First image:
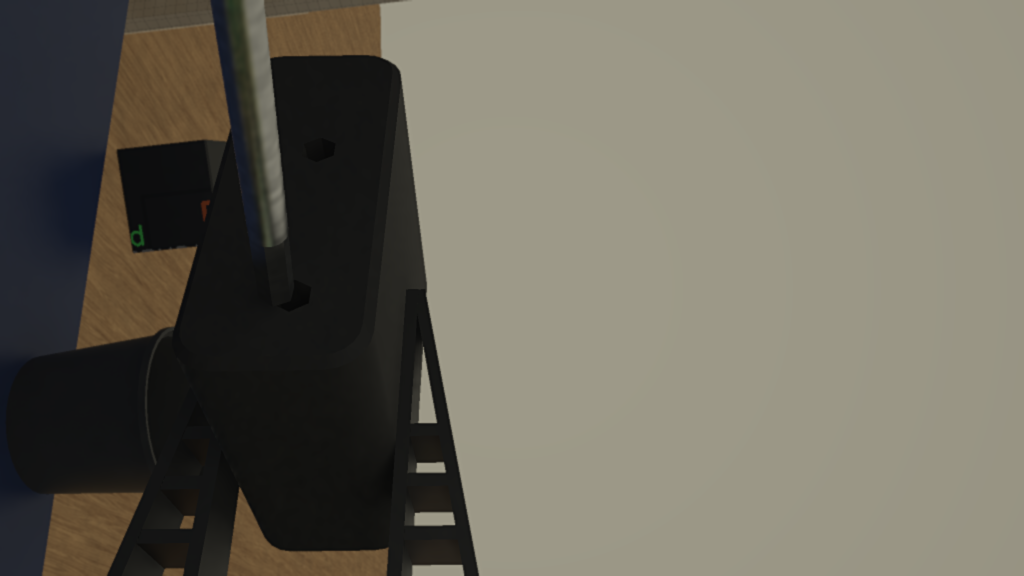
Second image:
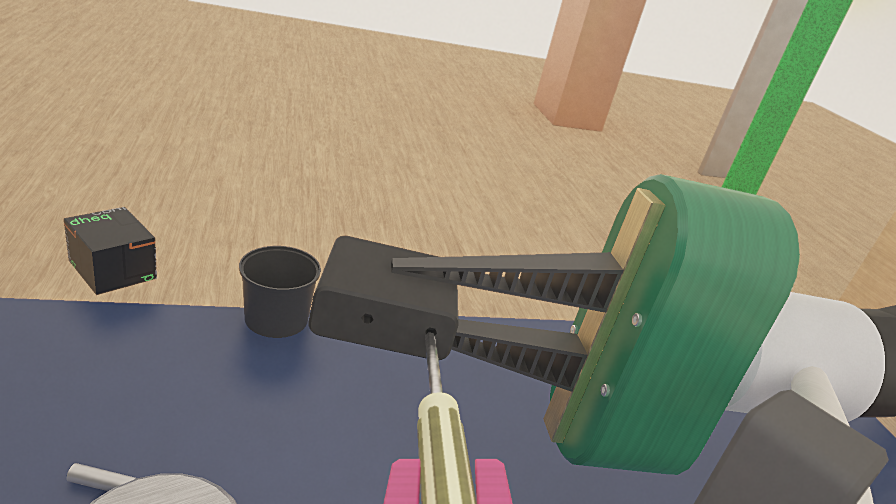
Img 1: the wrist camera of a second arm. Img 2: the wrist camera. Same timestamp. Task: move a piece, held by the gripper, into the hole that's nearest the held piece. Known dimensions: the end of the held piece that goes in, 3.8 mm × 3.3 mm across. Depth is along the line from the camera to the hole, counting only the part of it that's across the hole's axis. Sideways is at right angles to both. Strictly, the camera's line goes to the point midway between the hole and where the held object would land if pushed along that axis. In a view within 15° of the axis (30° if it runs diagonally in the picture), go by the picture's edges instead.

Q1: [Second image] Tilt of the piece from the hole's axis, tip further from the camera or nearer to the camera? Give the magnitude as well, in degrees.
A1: Further, 7°
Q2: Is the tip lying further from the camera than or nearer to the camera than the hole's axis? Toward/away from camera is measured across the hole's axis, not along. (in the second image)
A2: Further
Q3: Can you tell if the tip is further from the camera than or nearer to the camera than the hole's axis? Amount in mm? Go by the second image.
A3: Further, 2 mm
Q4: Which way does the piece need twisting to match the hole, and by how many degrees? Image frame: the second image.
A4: Counterclockwise, 4°
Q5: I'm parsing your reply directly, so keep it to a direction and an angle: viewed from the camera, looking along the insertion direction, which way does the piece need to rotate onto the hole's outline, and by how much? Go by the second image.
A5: counterclockwise 4°
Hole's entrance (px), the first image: [291, 295]
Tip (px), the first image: [276, 293]
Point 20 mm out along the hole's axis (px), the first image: [248, 152]
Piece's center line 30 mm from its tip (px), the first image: [246, 69]
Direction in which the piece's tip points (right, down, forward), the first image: [-0.12, 0.60, 0.79]
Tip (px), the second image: [429, 336]
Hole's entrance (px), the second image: [431, 332]
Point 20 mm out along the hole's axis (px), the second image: [429, 366]
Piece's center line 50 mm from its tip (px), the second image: [439, 418]
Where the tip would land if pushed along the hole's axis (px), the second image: [429, 336]
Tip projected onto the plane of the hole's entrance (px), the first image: [277, 295]
